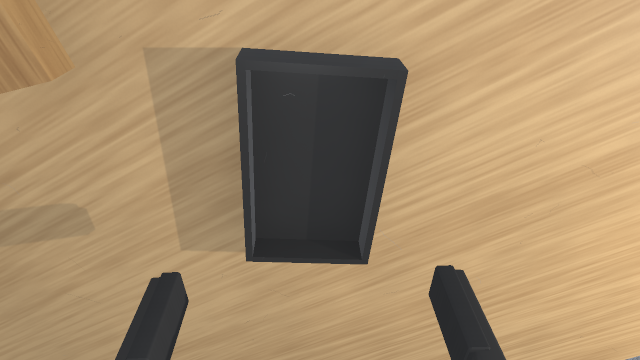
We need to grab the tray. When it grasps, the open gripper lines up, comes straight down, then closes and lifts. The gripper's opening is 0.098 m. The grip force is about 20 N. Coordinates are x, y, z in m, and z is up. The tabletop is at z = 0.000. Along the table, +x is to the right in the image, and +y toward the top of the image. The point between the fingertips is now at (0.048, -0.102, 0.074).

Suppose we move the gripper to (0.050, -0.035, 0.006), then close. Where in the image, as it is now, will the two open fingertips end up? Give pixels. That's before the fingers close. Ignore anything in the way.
(200, 64) and (417, 62)

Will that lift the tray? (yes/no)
yes
